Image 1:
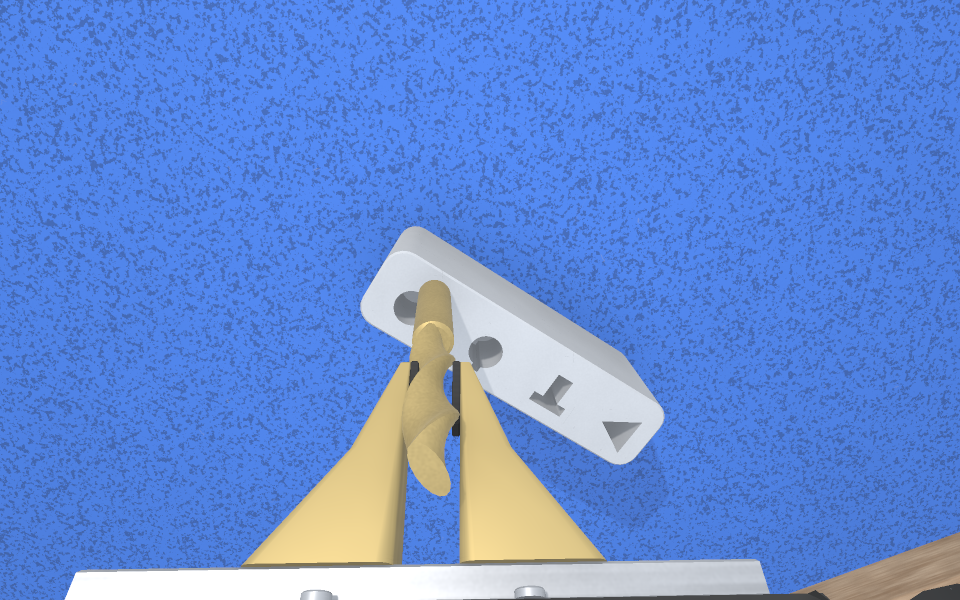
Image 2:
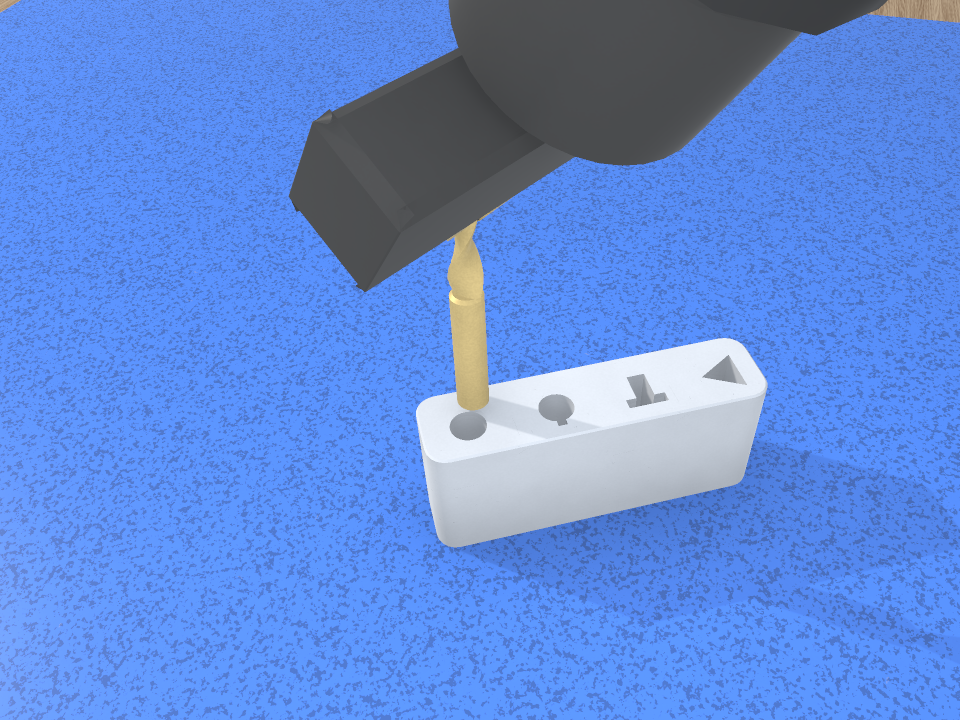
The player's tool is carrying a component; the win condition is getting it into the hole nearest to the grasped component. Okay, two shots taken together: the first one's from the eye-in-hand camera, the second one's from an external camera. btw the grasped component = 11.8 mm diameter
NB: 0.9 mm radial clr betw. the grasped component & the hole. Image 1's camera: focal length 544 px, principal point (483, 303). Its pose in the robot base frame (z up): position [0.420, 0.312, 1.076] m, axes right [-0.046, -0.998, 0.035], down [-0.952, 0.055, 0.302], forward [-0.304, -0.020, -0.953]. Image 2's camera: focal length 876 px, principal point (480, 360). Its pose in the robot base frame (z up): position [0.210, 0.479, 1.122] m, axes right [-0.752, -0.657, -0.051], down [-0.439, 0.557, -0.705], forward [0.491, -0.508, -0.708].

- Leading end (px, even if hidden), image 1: (434, 294)
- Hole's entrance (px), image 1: (411, 308)
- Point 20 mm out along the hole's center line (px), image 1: (406, 326)
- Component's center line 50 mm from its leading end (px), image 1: (433, 341)
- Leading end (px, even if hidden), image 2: (473, 401)
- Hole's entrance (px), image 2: (468, 425)
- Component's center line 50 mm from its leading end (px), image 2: (466, 293)
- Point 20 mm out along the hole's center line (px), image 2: (464, 388)
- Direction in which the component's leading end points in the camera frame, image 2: [0.04, 0.74, 0.67]
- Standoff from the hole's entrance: 2 mm
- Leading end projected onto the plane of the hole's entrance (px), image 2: (473, 404)
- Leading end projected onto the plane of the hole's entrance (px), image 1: (434, 293)
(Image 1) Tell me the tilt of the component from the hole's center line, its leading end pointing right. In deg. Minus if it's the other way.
-2
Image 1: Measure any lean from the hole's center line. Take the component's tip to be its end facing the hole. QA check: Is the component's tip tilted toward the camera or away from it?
The tip is tilted 2° away from the camera.
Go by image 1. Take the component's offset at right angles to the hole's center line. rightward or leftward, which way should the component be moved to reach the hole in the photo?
leftward
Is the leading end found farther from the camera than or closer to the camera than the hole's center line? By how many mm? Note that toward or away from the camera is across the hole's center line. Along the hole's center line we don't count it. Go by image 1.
Closer, 8 mm
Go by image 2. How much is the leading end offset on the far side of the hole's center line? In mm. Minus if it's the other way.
+10
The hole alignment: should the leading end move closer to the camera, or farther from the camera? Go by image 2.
Closer
